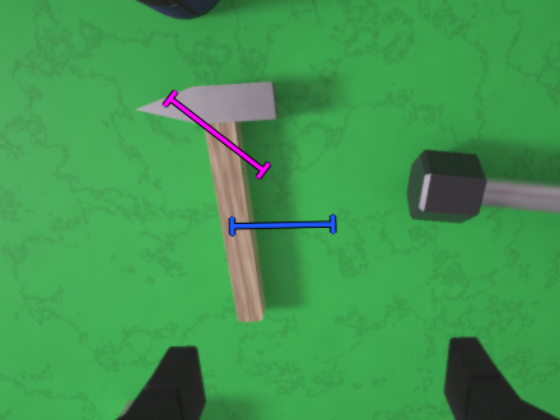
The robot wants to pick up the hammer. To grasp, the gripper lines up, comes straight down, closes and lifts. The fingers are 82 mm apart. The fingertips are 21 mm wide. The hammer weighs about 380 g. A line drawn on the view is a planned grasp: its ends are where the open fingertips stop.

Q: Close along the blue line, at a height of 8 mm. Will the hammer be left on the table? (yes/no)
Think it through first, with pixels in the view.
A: Open fingertips: (232, 226) and (333, 224)
Way in: a finger hits the hammer at (219, 216).
Answer: yes
